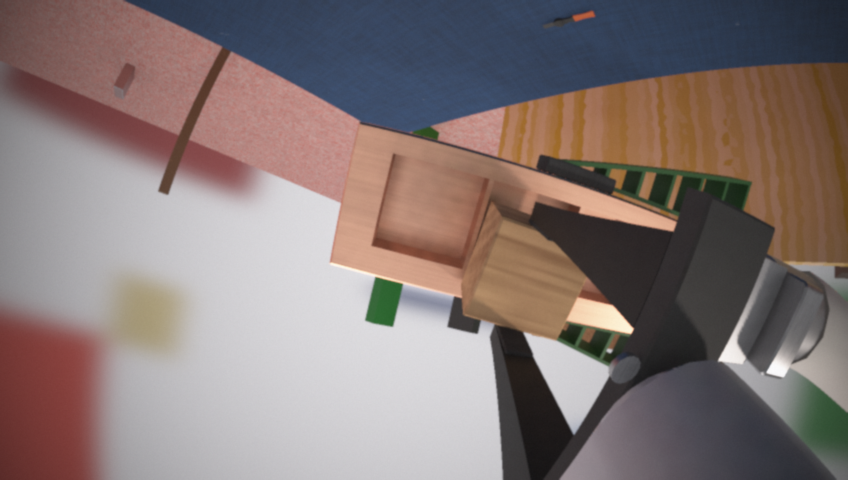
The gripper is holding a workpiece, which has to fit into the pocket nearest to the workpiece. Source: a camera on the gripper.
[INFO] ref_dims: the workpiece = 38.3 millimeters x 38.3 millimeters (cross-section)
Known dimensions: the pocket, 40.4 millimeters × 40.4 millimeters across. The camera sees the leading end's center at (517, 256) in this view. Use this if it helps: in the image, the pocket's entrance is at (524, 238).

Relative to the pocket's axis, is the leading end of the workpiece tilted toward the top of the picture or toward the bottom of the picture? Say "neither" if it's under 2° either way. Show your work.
Leading end at (517, 256)
30 mm back along its center line: (532, 284)
If it were straight, that would be at (534, 284)
The difference has a component of 0.7 px toward the top of the picture
At about 2.63 px/mm, that's 0.7 / 2.63 = 0.3 mm
Its back end leans asin(0.3 / 30) = 1° that way, so its leading end points toward the bottom of the picture
So: neither

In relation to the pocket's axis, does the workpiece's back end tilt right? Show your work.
Leading end at (517, 256)
30 mm back along its center line: (532, 284)
If it were straight, that would be at (534, 284)
The difference has a component of 2.6 px left
At about 2.7 px/mm, that's 2.6 / 2.7 = 1.0 mm
Its back end leans asin(1.0 / 30) = 2° that way, so its leading end points right
So: no

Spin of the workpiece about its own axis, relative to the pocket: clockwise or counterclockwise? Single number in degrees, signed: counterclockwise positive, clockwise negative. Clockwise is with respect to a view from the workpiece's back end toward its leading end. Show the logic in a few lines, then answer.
Across its leading end, its midline runs from (501, 294) to (533, 217)
Matched to the pocket, that would run from (503, 294) to (530, 216)
So it's rolled about 3° clockwise
So: -3

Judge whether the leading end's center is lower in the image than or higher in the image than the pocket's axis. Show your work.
Leading end at (517, 256), pocket at (524, 238)
Gap along the axis ≈ 1.9 mm
Pushed straight in, it lands at (516, 255)
Its miss has a component of 16.8 px toward the bottom of the picture
Scale that way ≈ 2.23 px/mm
Offset = 16.8 / 2.23 = 7.5 mm
So: lower

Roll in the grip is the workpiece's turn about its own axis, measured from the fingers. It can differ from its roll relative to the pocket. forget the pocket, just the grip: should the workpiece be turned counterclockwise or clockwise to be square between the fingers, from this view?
counterclockwise

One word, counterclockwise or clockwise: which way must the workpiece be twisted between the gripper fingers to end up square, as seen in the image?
counterclockwise

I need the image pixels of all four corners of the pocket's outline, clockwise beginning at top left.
(494, 180), (581, 207), (550, 290), (466, 270)

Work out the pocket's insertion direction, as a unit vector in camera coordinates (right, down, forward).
[0.03, -0.28, 0.96]

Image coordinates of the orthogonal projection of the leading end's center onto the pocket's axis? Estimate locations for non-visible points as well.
(525, 240)
